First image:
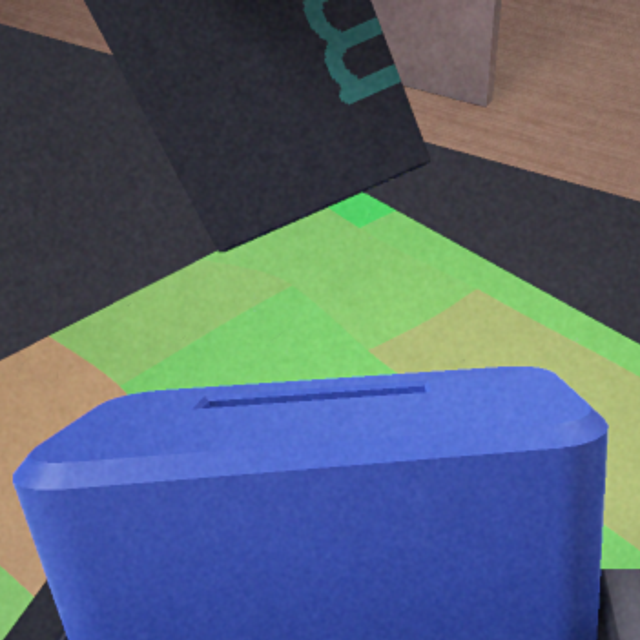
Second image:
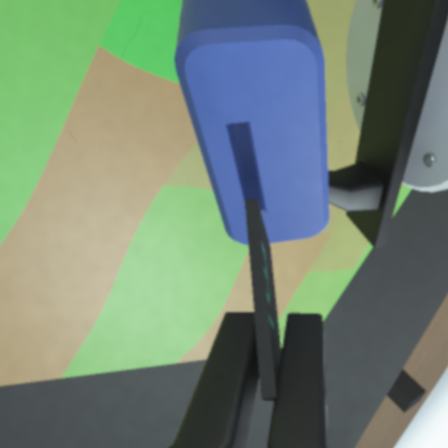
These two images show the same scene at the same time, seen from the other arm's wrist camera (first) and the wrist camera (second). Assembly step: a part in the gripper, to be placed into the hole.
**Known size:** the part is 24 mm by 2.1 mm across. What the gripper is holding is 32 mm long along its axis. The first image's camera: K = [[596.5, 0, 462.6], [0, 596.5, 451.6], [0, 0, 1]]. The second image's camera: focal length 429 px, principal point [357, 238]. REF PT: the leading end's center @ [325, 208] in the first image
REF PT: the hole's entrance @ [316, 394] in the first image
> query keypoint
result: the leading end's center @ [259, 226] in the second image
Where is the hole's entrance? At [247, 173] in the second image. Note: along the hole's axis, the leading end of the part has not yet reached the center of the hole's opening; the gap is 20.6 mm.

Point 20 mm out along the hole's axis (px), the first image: [292, 215]
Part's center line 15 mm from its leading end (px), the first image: [254, 50]
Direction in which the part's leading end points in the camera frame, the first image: [0.37, 0.85, 0.37]
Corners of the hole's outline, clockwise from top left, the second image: [225, 125], [247, 123], [264, 211], [247, 213]
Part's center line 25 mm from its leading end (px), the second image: [272, 357]
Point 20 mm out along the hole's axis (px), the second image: [251, 238]
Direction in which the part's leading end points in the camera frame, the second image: [-0.17, -0.92, 0.34]
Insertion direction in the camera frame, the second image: [-0.20, -0.75, 0.63]
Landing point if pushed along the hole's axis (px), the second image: [253, 159]
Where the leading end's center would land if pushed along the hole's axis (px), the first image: [347, 396]
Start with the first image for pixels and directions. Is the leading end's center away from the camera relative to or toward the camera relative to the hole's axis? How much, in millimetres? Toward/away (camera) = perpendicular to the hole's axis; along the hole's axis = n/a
Toward, 2.5 mm
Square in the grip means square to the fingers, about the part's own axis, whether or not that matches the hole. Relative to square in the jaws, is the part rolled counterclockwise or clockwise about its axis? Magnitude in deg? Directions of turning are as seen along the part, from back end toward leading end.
Clockwise, 5°
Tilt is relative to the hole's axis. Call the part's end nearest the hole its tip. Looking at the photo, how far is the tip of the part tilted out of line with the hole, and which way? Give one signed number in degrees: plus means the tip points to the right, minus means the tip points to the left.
19°
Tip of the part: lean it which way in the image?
Left
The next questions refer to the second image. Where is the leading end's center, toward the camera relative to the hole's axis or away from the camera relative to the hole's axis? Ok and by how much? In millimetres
Toward, 4.0 mm
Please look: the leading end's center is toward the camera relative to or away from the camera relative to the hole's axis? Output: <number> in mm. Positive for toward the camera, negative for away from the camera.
4.0
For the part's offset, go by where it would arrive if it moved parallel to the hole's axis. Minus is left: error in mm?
1.7 mm
